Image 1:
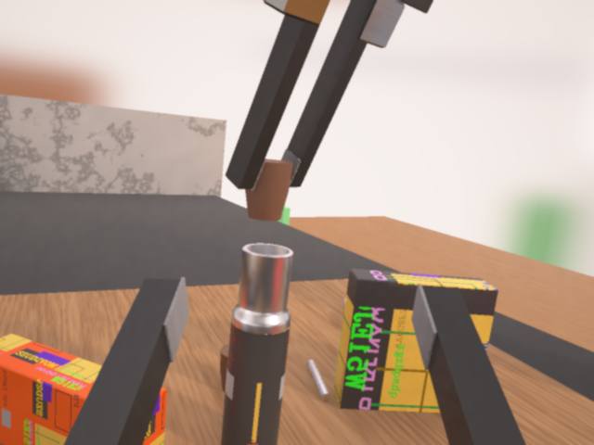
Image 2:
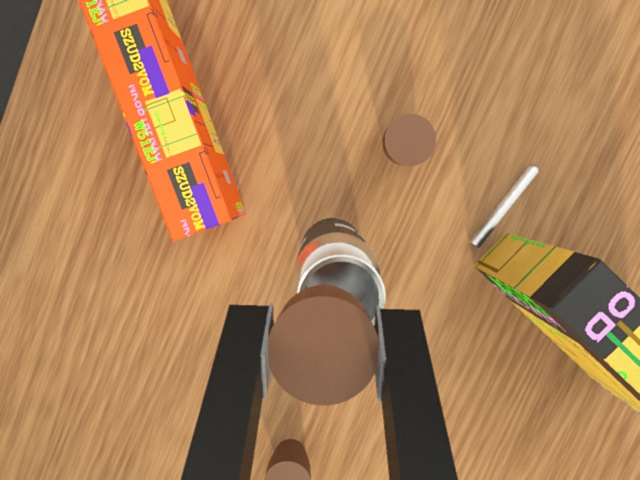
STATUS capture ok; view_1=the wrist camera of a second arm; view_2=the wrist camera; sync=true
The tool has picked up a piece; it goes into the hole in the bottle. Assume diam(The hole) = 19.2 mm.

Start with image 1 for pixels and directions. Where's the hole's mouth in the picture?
x=268, y=249

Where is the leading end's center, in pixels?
x=264, y=217

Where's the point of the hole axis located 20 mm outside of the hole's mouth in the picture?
x=272, y=205

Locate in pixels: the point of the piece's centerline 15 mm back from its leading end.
x=267, y=182

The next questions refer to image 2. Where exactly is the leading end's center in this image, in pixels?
x=324, y=315

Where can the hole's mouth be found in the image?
x=341, y=298

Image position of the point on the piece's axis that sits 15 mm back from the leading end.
x=323, y=335

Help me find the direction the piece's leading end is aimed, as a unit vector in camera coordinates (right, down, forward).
[0.01, -0.12, 0.99]

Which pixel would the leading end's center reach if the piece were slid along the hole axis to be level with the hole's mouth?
x=323, y=300

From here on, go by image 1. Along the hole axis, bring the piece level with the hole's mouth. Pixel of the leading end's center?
x=261, y=250

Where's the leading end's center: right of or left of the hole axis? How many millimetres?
2.9 mm left

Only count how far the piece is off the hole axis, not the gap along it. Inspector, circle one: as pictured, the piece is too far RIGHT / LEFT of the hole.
Left

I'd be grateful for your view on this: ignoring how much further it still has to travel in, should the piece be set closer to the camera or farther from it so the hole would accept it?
farther

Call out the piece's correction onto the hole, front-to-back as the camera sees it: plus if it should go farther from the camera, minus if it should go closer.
+3.4 mm

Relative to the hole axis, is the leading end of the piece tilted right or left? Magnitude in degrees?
1 degree right
